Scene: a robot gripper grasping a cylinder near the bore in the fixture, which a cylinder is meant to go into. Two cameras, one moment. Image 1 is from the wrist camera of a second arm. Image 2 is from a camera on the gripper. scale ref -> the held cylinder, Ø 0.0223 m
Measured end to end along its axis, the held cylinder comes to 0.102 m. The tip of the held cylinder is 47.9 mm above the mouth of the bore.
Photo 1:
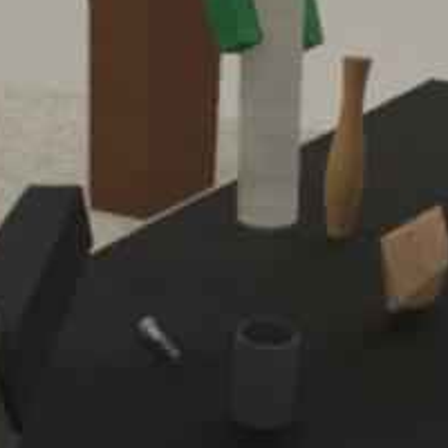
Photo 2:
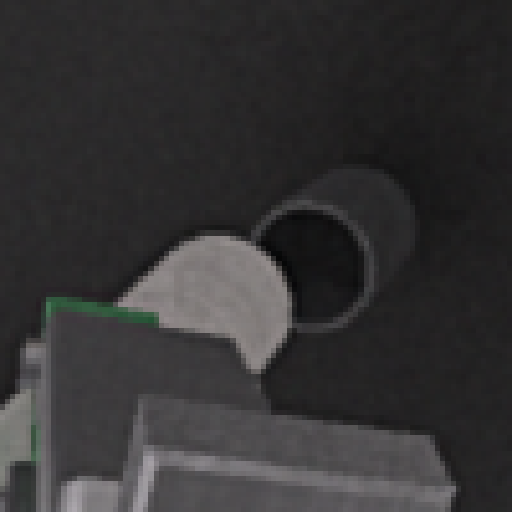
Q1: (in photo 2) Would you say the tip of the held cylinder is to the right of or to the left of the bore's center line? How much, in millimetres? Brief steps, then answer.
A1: Tip at (224, 300), bore at (309, 267)
Gap along the axis ≈ 47.9 mm
Pushed straight in, it lands at (311, 233)
Its miss has a component of 0.5 px right
Scale that way ≈ 5.14 px/mm
Offset = 0.5 / 5.14 = 0.1 mm
Answer: right, 0.1 mm
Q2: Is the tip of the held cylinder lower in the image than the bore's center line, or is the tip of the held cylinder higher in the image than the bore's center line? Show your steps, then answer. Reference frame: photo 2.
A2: Tip at (224, 300), bore at (309, 267)
Gap along the axis ≈ 47.9 mm
Pushed straight in, it lands at (311, 233)
Its miss has a component of 33.9 px toward the top of the picture
Scale that way ≈ 5.18 px/mm
Offset = 33.9 / 5.18 = 6.5 mm
Answer: higher
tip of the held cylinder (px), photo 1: (267, 223)
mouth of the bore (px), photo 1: (267, 333)
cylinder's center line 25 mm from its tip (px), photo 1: (268, 157)
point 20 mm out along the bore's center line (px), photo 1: (271, 287)
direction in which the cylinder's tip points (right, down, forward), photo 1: [-0.03, 0.97, 0.26]
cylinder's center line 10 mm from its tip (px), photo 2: (207, 320)
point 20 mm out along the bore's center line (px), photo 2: (276, 294)
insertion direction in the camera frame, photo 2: [0.43, -0.21, 0.88]
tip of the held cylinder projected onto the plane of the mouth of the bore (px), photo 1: (258, 338)
